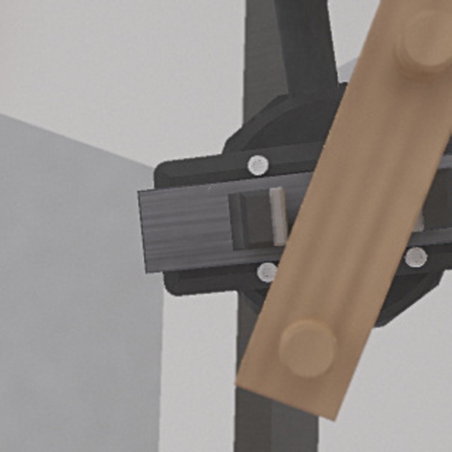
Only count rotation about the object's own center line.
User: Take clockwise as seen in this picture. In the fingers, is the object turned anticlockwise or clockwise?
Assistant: Clockwise

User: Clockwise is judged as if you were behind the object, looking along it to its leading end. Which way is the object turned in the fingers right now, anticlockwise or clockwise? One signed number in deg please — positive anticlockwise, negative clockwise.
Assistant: 26
